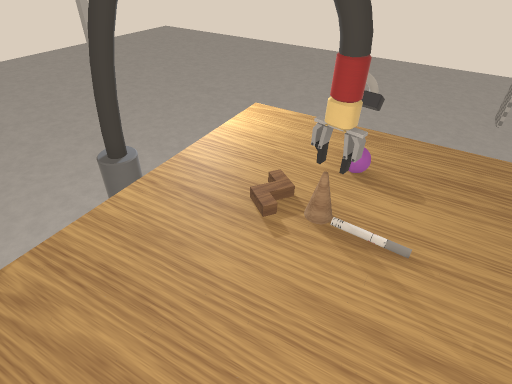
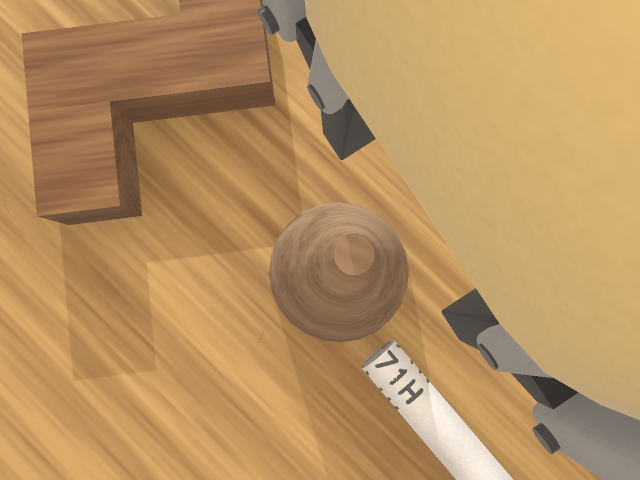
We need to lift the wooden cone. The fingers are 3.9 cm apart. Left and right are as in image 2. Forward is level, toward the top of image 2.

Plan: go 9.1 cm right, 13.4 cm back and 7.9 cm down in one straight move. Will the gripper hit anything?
No.
